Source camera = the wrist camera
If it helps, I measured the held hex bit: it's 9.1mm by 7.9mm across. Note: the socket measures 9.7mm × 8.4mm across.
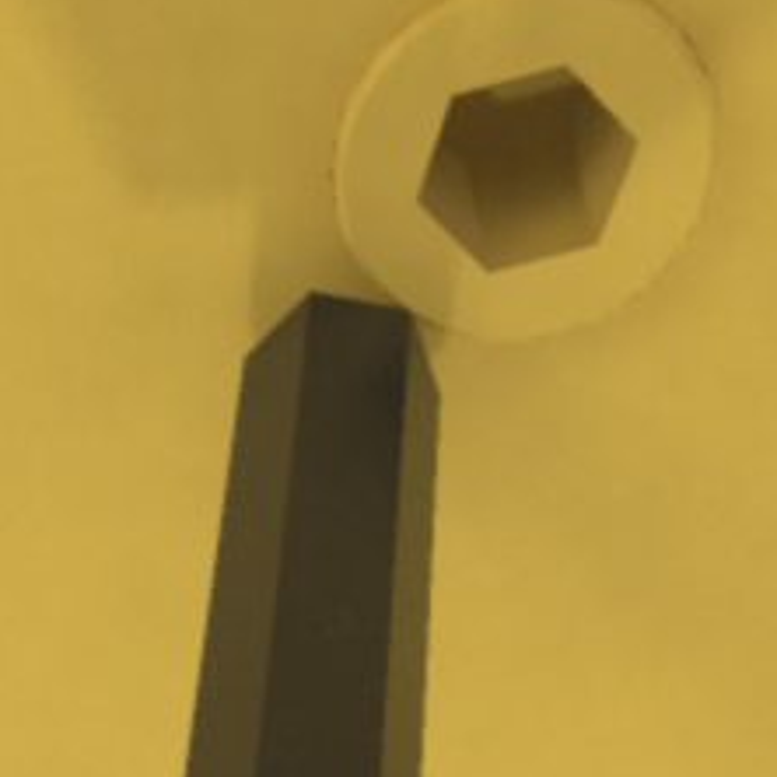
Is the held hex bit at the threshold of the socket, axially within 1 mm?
yes
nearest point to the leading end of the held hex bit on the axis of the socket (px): (527, 177)
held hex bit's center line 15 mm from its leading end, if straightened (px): (362, 548)
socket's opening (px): (526, 171)
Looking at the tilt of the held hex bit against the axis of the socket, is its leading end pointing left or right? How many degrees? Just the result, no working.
7° right
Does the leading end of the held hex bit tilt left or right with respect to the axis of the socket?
right
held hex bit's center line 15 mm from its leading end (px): (324, 565)
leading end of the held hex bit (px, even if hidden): (342, 369)
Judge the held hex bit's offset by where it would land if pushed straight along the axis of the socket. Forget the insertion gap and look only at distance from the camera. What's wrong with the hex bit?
Too far from the camera.
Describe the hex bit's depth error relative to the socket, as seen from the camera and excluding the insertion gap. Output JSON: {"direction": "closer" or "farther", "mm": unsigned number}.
{"direction": "farther", "mm": 7.2}
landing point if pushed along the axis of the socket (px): (342, 363)
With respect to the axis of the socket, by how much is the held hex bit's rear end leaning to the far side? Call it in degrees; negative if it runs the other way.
2
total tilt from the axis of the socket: 7°
